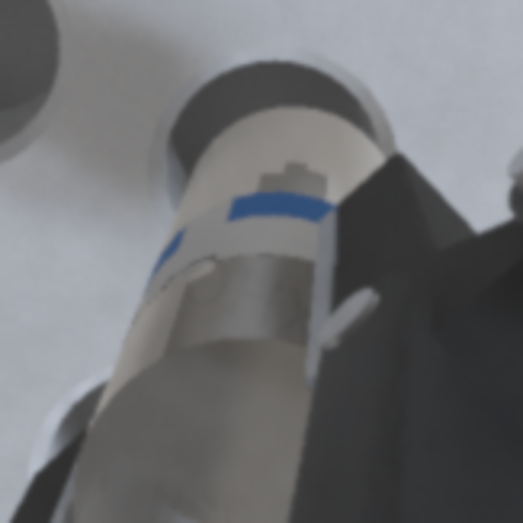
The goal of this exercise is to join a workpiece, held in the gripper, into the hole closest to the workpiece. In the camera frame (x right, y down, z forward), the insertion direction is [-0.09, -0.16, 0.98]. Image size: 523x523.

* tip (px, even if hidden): [293, 209]
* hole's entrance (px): [274, 171]
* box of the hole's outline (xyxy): [163, 62, 383, 277]
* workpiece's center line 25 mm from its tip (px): [283, 273]
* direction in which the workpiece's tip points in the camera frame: [0.00, -0.20, 0.98]
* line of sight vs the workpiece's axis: 16 degrees
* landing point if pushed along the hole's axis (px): [288, 185]

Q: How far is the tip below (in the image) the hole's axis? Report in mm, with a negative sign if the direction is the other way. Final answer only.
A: 2

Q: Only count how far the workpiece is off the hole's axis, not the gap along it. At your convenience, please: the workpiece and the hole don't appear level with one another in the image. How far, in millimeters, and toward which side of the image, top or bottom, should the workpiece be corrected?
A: Toward the top, 2 mm

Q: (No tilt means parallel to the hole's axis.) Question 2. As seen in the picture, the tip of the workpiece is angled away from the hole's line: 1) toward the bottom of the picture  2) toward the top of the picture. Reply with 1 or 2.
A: 2

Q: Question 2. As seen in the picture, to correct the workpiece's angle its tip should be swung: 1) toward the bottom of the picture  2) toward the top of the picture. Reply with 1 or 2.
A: 1

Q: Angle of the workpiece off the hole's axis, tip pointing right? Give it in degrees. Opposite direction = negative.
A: 5

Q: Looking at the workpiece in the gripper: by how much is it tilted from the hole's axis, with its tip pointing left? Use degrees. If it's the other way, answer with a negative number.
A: -5
